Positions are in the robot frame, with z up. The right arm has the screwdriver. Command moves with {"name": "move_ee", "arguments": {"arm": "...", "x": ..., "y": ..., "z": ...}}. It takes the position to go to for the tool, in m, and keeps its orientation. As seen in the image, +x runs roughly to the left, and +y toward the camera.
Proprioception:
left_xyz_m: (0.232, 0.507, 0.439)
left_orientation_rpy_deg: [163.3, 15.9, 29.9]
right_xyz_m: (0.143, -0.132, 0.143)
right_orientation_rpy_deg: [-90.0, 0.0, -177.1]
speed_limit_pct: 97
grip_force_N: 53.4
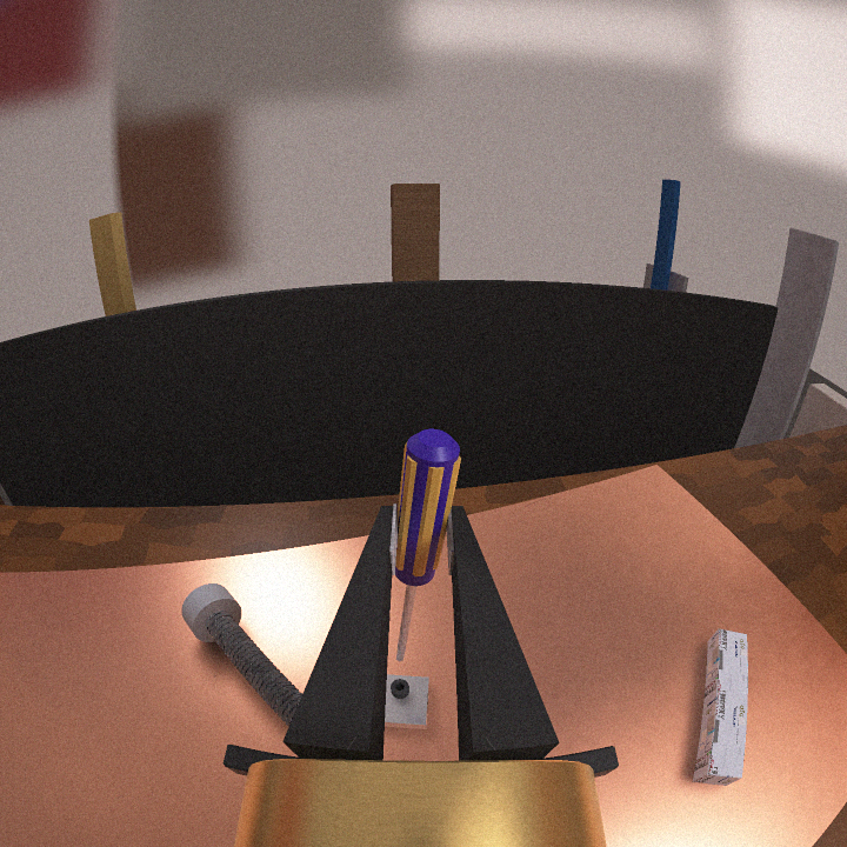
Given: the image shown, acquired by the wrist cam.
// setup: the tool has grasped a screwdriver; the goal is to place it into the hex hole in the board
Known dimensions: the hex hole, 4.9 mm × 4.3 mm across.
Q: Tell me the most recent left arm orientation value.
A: [163.3, 15.9, 29.9]

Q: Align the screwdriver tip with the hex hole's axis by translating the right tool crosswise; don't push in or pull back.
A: {"name": "move_ee", "arguments": {"arm": "right", "x": 0.143, "y": -0.125, "z": 0.143}}

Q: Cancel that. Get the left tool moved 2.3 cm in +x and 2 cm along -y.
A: {"name": "move_ee", "arguments": {"arm": "left", "x": 0.255, "y": 0.487, "z": 0.439}}
